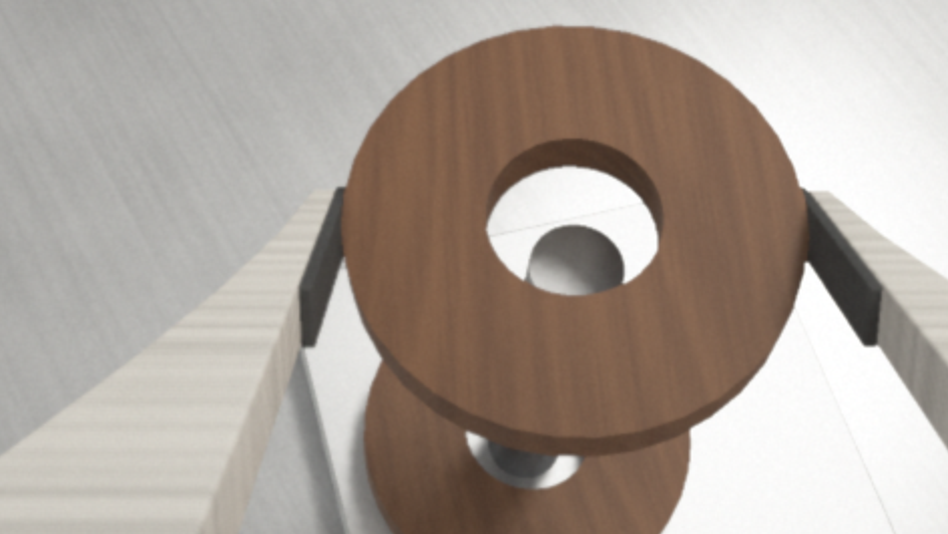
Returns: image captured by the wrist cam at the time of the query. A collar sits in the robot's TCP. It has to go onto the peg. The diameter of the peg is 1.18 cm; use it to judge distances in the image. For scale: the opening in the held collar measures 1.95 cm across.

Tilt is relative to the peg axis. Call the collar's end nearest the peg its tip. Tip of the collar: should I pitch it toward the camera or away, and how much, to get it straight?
Toward, 3°
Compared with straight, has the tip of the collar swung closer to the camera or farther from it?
farther
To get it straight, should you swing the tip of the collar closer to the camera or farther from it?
closer
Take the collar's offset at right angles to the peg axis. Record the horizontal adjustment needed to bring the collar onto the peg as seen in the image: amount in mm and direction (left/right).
1.5 mm right
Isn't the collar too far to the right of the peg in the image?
No
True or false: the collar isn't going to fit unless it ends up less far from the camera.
False
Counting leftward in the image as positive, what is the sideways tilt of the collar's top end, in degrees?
4°
